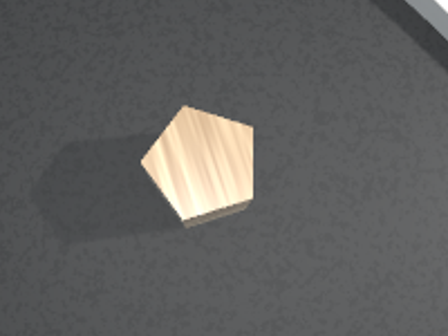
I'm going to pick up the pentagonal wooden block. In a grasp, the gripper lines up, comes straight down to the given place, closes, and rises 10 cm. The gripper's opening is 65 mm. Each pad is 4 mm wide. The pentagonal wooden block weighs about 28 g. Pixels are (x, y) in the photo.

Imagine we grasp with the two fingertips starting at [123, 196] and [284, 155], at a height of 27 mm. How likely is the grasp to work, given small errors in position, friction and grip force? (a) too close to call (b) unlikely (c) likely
c
